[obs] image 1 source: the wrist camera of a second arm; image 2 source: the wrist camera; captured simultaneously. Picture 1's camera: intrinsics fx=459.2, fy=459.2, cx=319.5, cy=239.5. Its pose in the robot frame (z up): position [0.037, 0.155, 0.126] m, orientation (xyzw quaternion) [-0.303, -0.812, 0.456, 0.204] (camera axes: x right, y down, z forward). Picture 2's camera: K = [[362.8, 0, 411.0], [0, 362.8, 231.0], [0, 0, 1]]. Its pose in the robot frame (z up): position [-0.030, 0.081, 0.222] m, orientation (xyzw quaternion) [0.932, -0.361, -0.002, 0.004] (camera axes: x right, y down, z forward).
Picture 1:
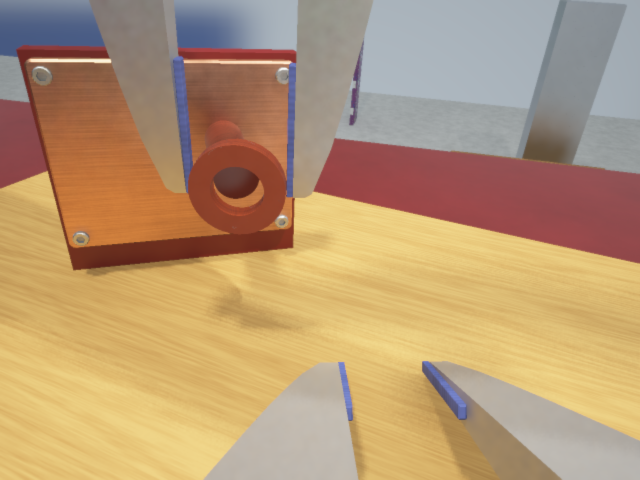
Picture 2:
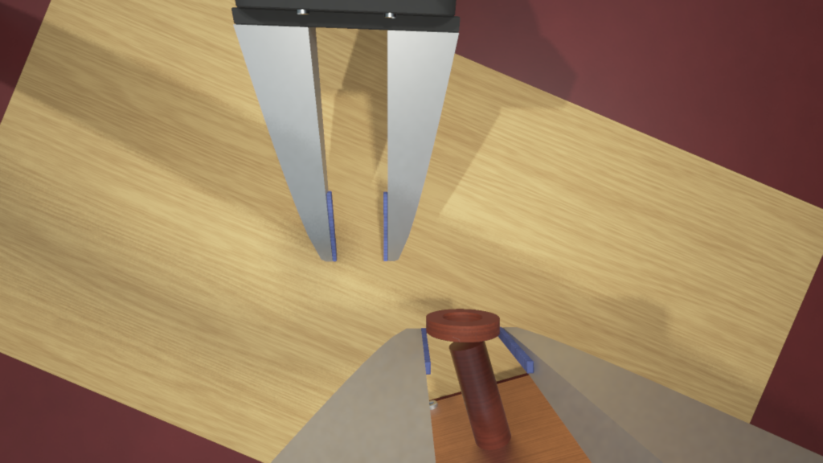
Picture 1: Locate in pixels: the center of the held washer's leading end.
x=239, y=184

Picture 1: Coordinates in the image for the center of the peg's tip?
x=236, y=178

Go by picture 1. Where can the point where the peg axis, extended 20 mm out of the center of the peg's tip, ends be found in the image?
x=245, y=202

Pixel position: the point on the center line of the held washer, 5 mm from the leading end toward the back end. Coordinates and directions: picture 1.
x=237, y=190

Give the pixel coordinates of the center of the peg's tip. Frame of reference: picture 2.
x=466, y=343

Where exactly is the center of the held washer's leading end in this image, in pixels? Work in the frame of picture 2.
x=462, y=331

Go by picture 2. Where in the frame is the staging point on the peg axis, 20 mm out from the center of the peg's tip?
x=454, y=299

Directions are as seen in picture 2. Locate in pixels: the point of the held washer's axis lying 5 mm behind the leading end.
x=462, y=320

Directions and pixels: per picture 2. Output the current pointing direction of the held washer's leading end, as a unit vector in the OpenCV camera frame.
[0.01, 1.00, 0.00]

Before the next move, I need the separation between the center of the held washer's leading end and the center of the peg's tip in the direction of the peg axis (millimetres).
5.3

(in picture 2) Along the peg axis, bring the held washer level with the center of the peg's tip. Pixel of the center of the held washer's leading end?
x=465, y=343

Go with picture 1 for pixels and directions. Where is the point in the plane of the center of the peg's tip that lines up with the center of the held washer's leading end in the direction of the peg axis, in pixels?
x=237, y=178

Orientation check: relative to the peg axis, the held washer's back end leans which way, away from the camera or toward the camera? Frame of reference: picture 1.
toward

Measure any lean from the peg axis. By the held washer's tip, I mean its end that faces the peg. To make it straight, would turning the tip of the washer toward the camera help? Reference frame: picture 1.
Yes

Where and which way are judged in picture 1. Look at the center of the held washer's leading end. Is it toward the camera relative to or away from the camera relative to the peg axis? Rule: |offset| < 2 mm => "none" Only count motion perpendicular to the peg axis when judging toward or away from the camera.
none
